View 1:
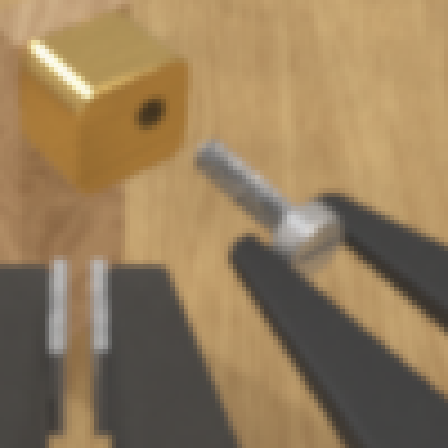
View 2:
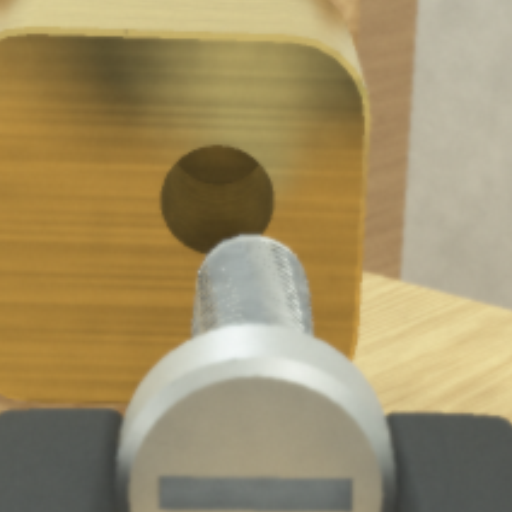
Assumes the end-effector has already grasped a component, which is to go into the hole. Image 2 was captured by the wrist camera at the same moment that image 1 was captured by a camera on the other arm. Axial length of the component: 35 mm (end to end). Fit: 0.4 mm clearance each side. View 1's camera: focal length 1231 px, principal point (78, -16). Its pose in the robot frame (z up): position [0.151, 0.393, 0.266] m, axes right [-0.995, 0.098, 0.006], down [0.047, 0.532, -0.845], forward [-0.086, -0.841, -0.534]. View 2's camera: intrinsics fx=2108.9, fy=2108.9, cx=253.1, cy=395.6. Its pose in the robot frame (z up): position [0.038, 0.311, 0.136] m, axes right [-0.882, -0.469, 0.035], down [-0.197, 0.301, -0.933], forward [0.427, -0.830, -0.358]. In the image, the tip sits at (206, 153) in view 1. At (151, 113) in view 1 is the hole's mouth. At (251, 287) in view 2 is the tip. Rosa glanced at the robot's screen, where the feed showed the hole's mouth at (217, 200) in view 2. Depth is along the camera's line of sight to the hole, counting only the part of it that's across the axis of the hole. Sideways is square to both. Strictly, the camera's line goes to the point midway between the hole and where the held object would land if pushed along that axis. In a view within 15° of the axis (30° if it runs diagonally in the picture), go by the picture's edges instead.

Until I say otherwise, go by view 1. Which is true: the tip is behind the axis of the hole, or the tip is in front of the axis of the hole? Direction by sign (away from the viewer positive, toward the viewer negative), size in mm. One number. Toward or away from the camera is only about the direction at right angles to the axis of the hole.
2.6

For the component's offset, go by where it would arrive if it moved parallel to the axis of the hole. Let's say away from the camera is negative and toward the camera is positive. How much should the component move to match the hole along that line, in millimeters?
+2.6 mm

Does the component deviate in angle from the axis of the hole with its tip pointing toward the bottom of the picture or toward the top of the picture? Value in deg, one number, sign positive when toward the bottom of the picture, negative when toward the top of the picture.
0

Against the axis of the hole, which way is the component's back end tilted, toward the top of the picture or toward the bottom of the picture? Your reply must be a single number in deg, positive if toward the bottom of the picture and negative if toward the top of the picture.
0
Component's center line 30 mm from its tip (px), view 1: (300, 234)
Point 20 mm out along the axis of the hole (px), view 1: (207, 160)
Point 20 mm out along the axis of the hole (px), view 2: (216, 281)
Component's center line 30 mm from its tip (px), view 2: (254, 455)
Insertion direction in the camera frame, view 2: [-0.01, -0.36, 0.93]
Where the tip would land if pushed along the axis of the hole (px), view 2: (249, 219)
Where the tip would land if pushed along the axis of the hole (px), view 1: (159, 114)

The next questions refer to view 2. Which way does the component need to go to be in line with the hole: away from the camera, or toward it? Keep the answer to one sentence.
It needs to go toward the camera.
